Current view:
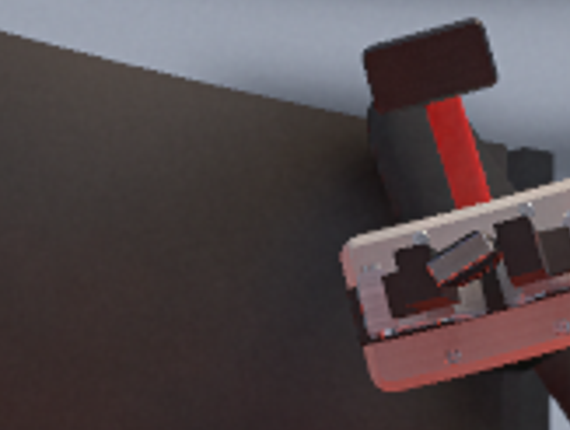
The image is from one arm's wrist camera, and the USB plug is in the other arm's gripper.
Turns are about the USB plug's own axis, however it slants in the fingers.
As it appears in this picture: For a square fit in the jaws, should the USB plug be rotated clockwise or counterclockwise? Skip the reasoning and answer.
clockwise
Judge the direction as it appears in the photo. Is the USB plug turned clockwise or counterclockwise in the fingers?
counterclockwise
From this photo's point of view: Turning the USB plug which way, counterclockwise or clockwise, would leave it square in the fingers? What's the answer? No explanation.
clockwise
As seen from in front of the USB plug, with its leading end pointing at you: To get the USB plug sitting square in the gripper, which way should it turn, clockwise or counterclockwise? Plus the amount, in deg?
clockwise, 17 deg
